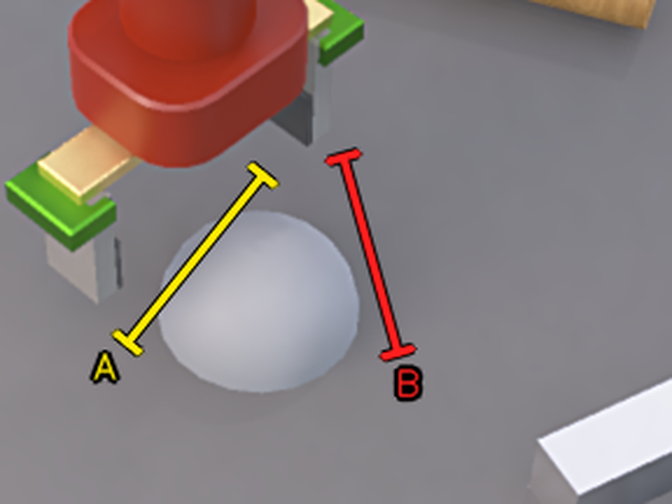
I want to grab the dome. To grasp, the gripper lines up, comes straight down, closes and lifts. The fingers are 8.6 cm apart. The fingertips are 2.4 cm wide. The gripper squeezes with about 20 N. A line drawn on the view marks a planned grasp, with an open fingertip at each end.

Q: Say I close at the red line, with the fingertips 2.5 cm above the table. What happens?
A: The fingers miss it, and close on air.
